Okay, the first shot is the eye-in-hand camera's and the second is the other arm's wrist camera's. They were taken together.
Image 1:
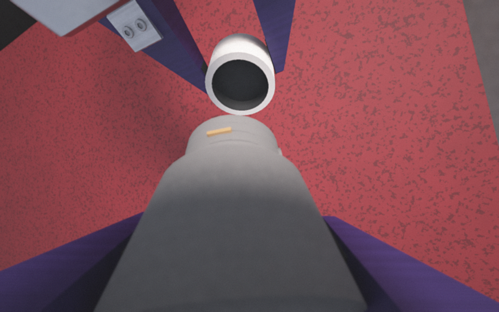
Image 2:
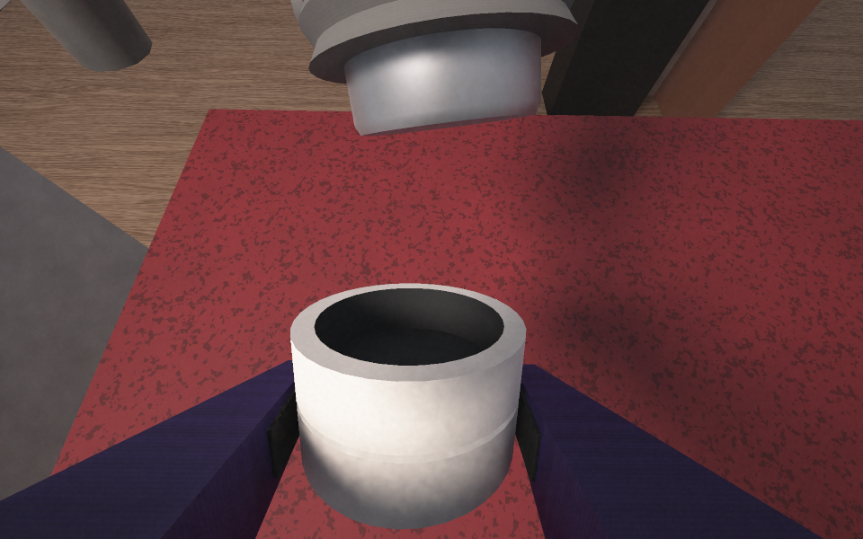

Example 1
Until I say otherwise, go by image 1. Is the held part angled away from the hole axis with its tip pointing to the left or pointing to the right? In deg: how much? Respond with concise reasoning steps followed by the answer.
Tip at (233, 140)
50 mm back along its center line: (234, 242)
If it were straight, that would be at (222, 251)
The difference has a component of 10.6 px to the right
At about 3.15 px/mm, that's 10.6 / 3.15 = 3.4 mm
Its tail end leans asin(3.4 / 50) = 4° that way, so its tip points to the left
=> left, 4 degrees
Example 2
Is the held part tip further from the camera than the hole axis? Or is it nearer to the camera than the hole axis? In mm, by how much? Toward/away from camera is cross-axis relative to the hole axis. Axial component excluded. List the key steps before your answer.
Image 1: tip at (233, 140), hole at (240, 88)
Image 2: tip at (446, 125), hole at (411, 316)
Let g be the gap along the axis, d the offset away from image 1's camera, and s the offset to the right in image 1
s ≈ -1.0 mm
In image 1 it looks 24.9 mm out along the axis: 0.54 g + 0.84 d + 0.01 s = 24.9
In image 2 it looks 32.3 mm out along the axis: 0.92 g + 0.33 d + 0.21 s = 32.3
Solving: g = 32.1 mm, d = 9.0 mm
=> further, 9.0 mm
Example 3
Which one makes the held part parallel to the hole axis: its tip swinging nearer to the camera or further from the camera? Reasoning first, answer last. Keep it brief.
If it were straight, the held part would be seen about 48° from end-on
It's seen about 38° from end-on
Its tail end leans 48 - 38 = 10° nearer to the camera, so its tip points further from the camera
=> nearer
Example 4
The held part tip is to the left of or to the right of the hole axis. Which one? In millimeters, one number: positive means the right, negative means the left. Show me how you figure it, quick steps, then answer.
Tip at (233, 140), hole at (240, 88)
Gap along the axis ≈ 32.1 mm
Pushed straight in, it lands at (237, 101)
Its miss has a component of 1.8 px to the left
Scale that way ≈ 1.74 px/mm
Offset = 1.8 / 1.74 = 1.0 mm
=> -1.0
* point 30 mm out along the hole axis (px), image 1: (237, 124)
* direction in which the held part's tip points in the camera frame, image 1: [-0.07, -0.68, 0.73]
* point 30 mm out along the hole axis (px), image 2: (413, 131)
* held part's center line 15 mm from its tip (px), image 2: (437, 20)
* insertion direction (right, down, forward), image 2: [-0.03, 0.97, 0.26]
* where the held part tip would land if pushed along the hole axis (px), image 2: (440, 302)
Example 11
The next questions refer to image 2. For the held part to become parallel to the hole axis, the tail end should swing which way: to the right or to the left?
right
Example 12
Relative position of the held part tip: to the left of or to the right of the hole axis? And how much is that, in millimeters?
right, 5.4 mm
